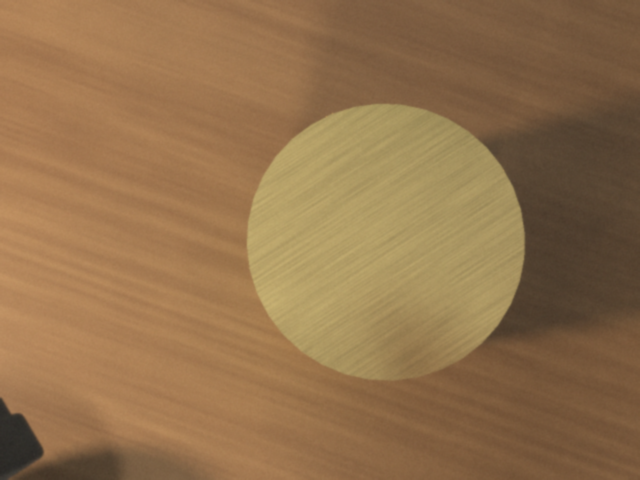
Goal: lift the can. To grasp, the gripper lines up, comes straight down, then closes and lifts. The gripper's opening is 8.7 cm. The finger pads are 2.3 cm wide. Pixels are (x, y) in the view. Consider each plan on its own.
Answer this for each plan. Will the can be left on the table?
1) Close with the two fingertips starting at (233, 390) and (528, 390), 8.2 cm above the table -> Yes.
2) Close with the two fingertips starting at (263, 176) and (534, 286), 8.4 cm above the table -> No.
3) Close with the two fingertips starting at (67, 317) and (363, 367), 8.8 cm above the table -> Yes.
